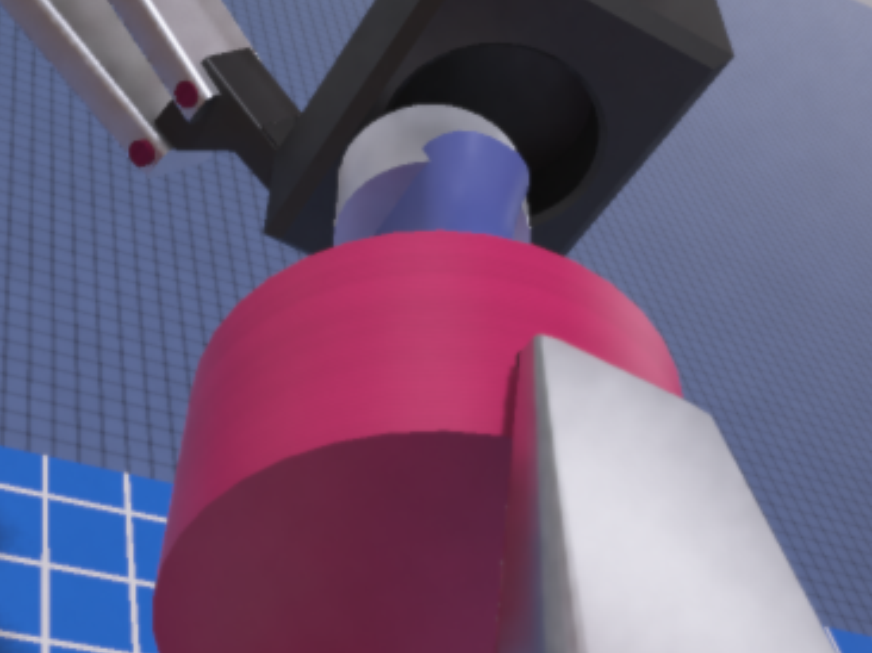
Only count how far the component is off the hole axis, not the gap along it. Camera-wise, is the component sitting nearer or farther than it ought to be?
farther
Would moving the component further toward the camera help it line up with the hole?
Yes
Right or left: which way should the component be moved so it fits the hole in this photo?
right
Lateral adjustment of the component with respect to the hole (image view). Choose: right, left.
Right
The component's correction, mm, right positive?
8.4 mm
